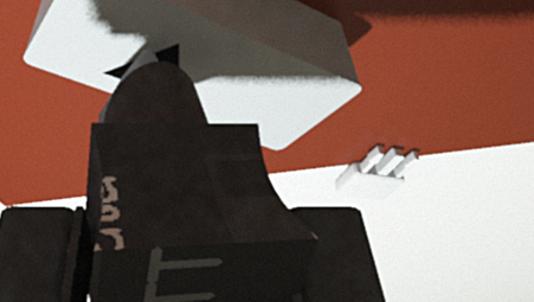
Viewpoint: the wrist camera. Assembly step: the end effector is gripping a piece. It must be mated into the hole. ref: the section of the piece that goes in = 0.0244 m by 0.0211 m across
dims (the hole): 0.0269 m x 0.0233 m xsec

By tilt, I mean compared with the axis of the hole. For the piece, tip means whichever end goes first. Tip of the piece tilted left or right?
Left

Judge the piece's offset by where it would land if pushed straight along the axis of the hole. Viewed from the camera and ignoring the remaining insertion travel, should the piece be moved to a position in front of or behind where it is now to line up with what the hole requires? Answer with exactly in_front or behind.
behind

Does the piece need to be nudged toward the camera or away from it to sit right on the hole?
Away from it

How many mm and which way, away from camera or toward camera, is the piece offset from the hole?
4 mm toward the camera.

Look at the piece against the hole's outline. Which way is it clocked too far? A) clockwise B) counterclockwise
B

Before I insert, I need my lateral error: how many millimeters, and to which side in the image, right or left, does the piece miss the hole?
4 mm, left

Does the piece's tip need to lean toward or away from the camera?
It needs to lean toward the camera.
